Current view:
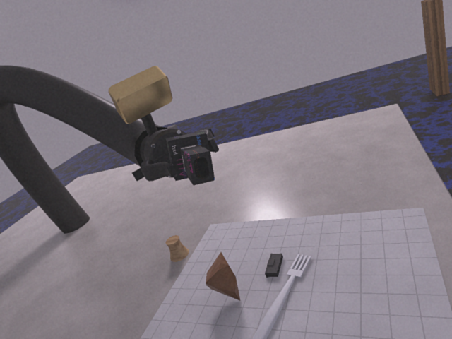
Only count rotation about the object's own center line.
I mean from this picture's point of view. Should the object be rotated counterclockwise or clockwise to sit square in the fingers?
counterclockwise
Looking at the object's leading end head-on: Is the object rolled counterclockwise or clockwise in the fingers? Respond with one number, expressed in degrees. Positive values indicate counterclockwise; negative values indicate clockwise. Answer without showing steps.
-17
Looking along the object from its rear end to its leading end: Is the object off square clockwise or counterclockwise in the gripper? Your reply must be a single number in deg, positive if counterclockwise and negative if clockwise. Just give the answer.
+17
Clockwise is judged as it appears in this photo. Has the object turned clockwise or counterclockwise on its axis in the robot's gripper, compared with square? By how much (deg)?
17° clockwise
